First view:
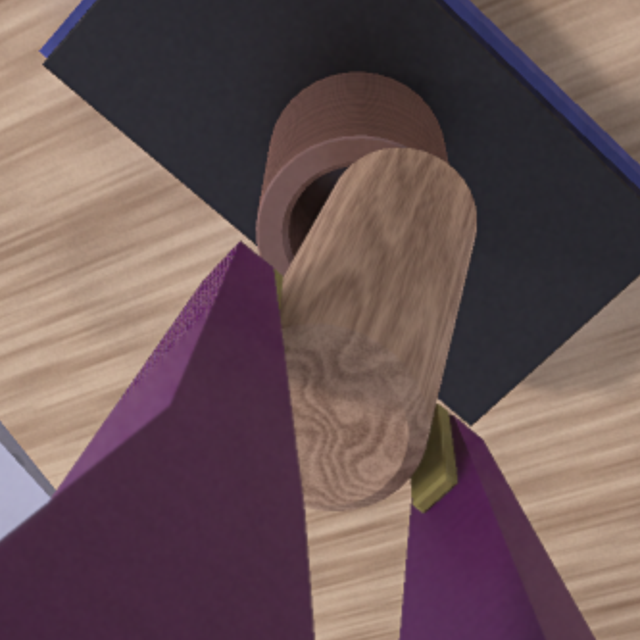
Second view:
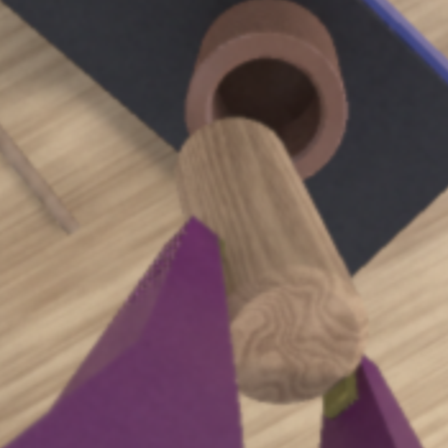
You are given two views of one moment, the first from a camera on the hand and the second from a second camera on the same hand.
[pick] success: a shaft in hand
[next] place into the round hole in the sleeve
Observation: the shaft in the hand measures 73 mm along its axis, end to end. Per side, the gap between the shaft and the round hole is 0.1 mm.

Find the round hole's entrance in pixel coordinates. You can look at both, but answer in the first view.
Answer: x=358, y=234
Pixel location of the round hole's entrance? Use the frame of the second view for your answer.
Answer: x=266, y=113
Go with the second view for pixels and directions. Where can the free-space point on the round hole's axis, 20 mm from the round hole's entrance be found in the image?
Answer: x=265, y=141
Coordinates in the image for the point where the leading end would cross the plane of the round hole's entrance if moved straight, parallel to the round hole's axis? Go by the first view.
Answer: x=400, y=188
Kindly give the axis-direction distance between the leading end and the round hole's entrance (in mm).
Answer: 13 mm
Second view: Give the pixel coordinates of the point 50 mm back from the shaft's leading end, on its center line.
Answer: x=268, y=275
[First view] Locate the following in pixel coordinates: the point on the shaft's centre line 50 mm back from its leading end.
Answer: x=353, y=344
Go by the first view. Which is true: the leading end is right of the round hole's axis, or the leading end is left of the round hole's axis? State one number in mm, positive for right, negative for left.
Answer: 8
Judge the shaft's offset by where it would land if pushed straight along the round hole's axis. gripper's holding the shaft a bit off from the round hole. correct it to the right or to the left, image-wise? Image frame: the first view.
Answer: to the left
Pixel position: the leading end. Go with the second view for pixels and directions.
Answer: x=231, y=169
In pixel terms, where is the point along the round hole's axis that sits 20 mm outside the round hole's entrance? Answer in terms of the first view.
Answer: x=358, y=281
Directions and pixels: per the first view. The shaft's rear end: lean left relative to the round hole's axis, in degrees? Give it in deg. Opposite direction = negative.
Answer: 9.3
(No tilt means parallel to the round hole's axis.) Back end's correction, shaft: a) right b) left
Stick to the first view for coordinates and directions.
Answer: a
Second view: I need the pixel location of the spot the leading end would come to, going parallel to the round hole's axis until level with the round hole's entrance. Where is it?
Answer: x=233, y=150
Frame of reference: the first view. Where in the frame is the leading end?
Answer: x=403, y=215
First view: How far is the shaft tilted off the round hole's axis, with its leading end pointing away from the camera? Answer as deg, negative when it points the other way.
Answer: 2.1
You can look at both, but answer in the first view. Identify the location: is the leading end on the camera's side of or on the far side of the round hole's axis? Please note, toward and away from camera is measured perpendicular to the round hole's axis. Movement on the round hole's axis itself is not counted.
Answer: Camera's side
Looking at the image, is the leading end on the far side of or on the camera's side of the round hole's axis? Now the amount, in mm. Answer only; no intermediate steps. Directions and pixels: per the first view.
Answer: Camera's side, 8 mm
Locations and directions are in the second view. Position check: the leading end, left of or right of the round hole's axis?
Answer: Left
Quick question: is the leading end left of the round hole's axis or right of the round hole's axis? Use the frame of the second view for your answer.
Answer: Left
